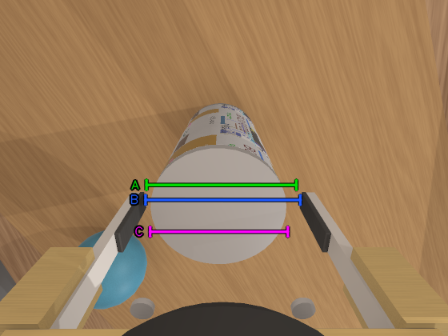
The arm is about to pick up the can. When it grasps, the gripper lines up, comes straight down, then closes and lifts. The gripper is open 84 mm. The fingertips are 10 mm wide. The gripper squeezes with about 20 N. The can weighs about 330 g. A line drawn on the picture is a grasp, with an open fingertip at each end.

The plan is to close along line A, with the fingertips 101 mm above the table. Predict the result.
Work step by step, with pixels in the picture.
Open fingertips: (146, 184) and (296, 185)
Way in: clear.
The fingers overlap it by 21 mm from their tips.
Width at the pads: 65 mm
Once gripped, the pads press on it head-on.
Weight: about 330 g
Center of mass: (220, 163), 4 mm horizontally from the middle of where it's gripped
The pads can hold that.
Answer: It's held firmly, and lifts cleanly.
